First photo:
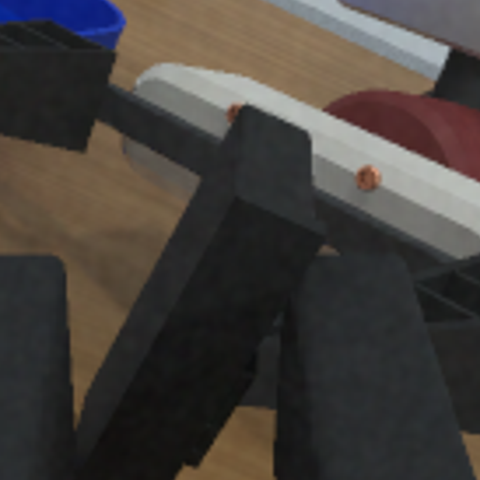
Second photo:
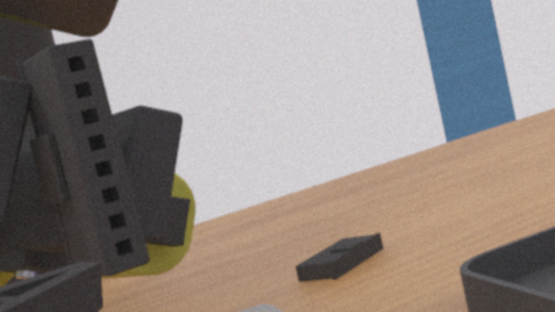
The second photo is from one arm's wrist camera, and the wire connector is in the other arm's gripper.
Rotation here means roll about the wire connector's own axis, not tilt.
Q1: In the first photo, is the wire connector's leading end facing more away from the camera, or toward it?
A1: away

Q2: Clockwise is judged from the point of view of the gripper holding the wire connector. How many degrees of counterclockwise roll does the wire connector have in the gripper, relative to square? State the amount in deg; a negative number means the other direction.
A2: -24
